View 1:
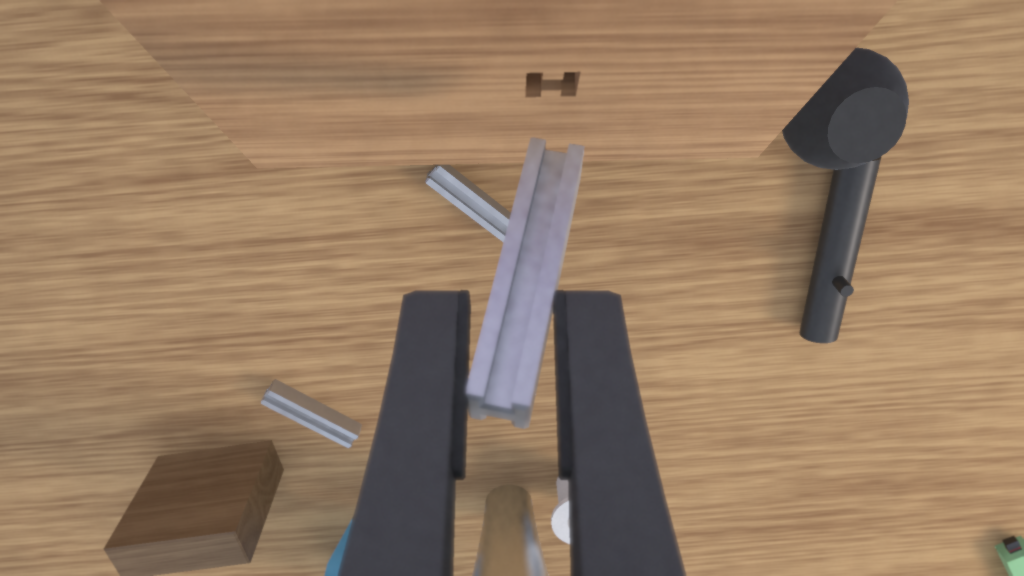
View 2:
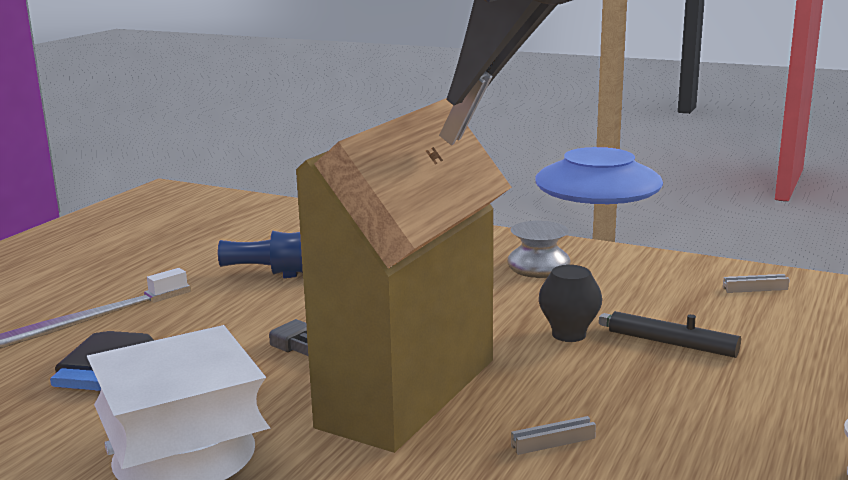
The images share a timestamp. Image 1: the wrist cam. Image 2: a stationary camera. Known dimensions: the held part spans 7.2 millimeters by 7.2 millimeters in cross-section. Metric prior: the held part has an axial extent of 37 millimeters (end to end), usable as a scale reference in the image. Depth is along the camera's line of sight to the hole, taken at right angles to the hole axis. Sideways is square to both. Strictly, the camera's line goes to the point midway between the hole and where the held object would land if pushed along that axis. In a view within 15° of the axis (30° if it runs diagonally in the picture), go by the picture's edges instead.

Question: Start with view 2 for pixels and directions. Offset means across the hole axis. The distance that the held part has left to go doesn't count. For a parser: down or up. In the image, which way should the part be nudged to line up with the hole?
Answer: down
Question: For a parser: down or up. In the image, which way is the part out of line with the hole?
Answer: up
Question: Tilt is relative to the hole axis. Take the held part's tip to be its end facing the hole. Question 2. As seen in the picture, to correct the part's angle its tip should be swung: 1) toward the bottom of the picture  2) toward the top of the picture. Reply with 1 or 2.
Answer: 2
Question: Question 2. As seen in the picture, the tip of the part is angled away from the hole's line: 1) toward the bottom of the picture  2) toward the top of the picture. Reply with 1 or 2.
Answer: 1
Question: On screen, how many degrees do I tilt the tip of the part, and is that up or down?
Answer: 18°, up
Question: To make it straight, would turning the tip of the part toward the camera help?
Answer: Yes
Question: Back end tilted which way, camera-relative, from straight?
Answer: Toward the camera.
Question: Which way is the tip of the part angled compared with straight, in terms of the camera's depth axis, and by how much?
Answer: Away from the camera, 12°
